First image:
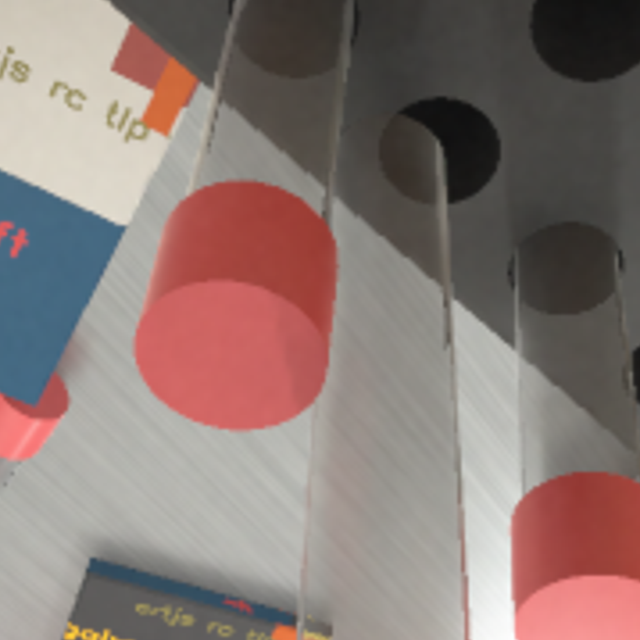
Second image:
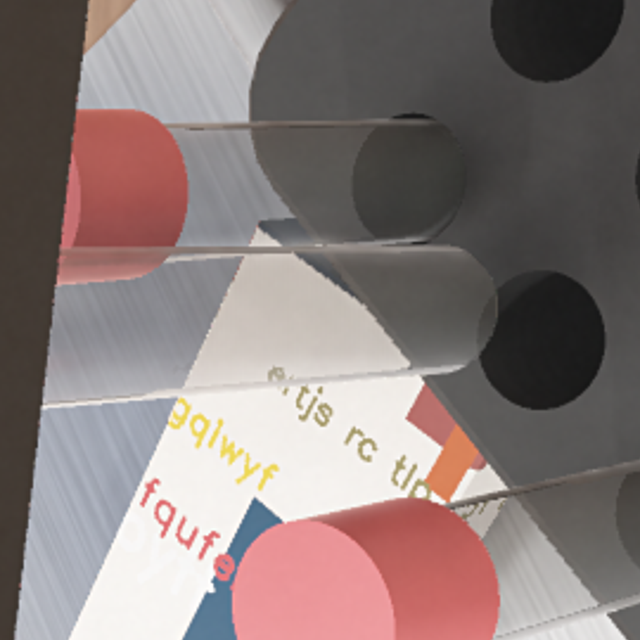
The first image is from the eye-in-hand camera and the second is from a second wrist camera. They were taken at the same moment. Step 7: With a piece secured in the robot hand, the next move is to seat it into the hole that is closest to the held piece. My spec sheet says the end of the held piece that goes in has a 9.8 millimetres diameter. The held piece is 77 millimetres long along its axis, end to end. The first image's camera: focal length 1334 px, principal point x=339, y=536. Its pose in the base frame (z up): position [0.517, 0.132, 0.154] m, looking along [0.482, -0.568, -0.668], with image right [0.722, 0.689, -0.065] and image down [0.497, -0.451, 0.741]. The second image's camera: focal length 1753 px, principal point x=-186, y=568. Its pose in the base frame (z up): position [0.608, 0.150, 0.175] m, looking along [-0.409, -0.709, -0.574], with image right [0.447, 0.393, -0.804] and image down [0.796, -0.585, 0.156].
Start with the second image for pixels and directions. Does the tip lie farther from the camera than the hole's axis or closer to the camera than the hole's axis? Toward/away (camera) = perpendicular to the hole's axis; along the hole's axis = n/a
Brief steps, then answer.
The second image: tip at x=445, y=309, hole at x=539, y=340
The first image: tip at x=386, y=162, hole at x=439, y=152
Let g be the gap along the axis, d the offset away from the second image's camera, and s the offset downward in the second image
s ≈ -3.3 mm
In the second image it looks 6.4 mm out along the axis: 0.53 g + 0.85 d + 0.02 s = 6.4
In the first image it looks -4.5 mm across the axis (right is positive): -0.99 d + 0.15 s = -4.5
Solving: g = 5.7 mm, d = 4.0 mm
=> farther
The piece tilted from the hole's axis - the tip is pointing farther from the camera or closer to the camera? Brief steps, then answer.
Tip at x=445, y=309
30 mm back along its center line: x=193, y=321
If it were straight, that would be at x=179, y=341
The difference has a component of 15.6 px closer to the camera
At about 11.38 px/mm, that's 15.6 / 11.38 = 1.4 mm
Its tail end leans asin(1.4 / 30) = 3° that way, so its tip points farther from the camera
=> farther
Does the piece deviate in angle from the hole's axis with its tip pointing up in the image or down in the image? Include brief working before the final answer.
Tip at x=445, y=309
30 mm back along its center line: x=193, y=321
If it were straight, that would be at x=179, y=341
The difference has a component of 17.5 px up in the image
At about 15.01 px/mm, that's 17.5 / 15.01 = 1.2 mm
Its tail end leans asin(1.2 / 30) = 2° that way, so its tip points down in the image
=> down
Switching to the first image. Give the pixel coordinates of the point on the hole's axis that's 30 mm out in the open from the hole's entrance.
x=433, y=377
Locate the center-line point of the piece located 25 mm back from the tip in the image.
x=385, y=342
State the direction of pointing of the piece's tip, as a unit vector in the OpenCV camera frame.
[0.03, -0.71, 0.70]
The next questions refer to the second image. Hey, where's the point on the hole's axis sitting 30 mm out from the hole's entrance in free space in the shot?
x=287, y=376
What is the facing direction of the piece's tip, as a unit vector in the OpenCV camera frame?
[0.78, -0.12, 0.61]
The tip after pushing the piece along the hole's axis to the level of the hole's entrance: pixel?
x=488, y=304
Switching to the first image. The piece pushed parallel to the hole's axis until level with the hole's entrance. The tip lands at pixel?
x=388, y=125
